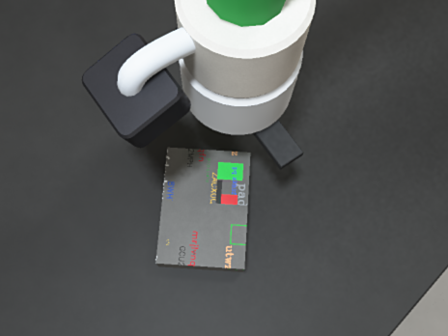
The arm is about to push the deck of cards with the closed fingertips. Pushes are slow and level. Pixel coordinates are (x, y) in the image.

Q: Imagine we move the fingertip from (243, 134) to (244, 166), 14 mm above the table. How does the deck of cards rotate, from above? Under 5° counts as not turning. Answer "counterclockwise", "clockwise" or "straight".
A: clockwise
